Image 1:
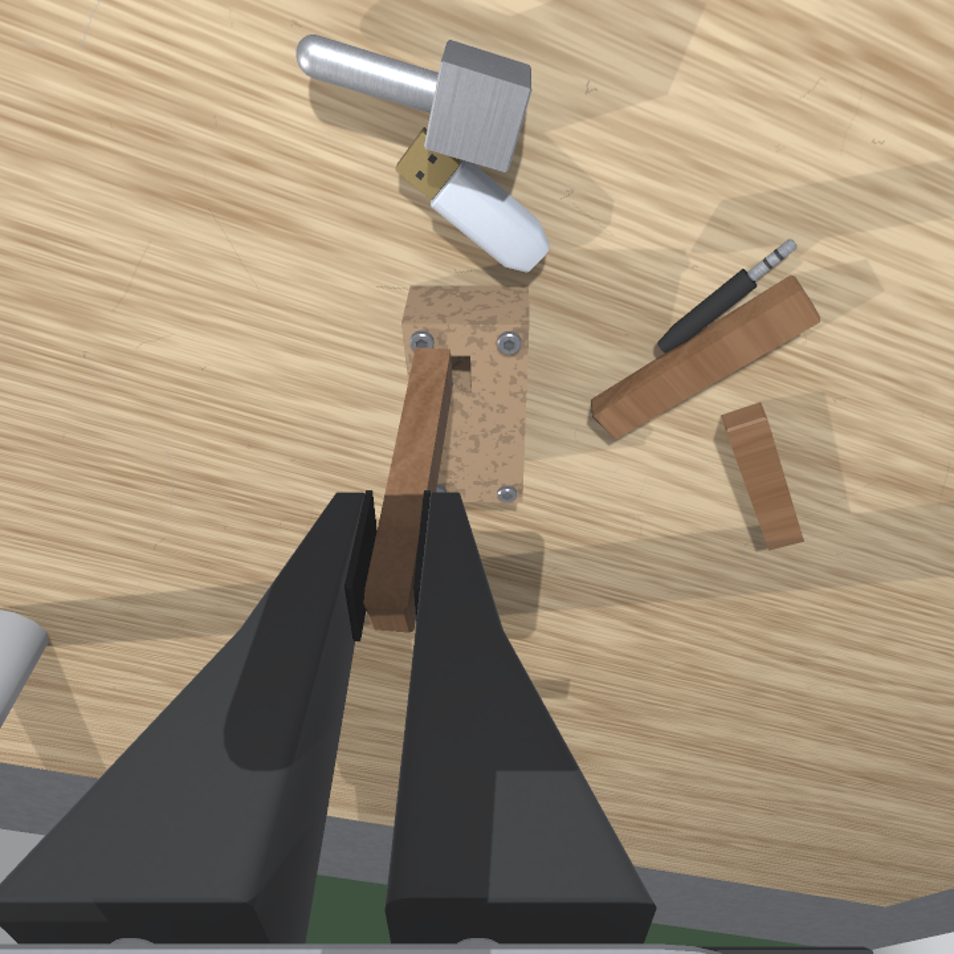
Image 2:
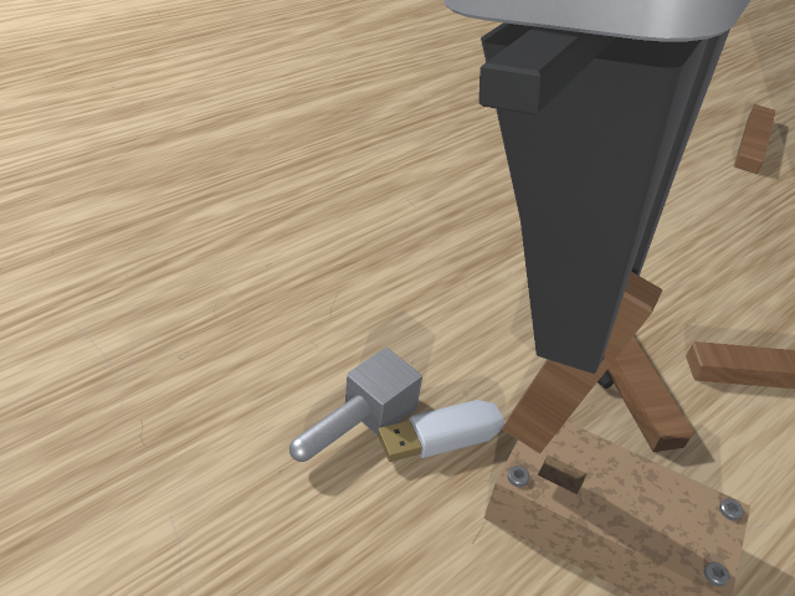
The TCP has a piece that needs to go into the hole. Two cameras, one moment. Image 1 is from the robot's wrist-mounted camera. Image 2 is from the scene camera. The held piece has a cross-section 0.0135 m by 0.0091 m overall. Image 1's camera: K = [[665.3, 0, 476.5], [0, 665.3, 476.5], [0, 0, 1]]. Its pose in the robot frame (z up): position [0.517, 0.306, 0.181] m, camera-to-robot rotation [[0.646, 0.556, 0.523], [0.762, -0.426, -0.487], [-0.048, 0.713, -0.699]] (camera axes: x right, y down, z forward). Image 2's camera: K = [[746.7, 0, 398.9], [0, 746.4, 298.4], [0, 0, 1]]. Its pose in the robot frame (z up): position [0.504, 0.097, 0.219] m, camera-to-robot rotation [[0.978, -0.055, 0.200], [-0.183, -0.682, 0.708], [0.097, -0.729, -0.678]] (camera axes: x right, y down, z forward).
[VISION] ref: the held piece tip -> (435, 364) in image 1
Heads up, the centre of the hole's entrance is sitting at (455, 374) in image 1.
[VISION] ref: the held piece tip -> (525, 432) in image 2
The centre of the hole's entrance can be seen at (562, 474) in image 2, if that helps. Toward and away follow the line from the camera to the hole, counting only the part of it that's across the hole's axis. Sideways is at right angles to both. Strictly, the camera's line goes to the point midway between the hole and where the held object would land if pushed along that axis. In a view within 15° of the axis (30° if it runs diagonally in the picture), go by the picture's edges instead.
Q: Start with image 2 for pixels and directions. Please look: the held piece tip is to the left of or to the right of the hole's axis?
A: left
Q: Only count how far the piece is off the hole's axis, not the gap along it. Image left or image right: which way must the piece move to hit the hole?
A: Image right
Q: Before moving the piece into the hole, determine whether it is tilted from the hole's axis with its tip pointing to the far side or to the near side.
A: far side
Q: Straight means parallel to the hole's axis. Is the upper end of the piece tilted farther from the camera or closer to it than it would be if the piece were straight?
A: closer
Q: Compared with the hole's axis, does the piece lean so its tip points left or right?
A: left
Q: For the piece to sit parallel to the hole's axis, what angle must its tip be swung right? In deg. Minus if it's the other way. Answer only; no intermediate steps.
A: 10
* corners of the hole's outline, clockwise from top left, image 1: (438, 355), (470, 355), (471, 393), (441, 392)
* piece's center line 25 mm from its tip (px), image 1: (421, 438)
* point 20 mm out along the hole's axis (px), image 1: (450, 418)
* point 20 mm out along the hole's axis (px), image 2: (578, 436)
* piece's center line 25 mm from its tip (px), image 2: (556, 389)
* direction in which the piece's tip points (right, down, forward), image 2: [-0.22, 0.62, 0.75]
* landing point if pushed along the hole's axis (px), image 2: (515, 461)
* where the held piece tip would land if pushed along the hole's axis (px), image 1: (440, 331)
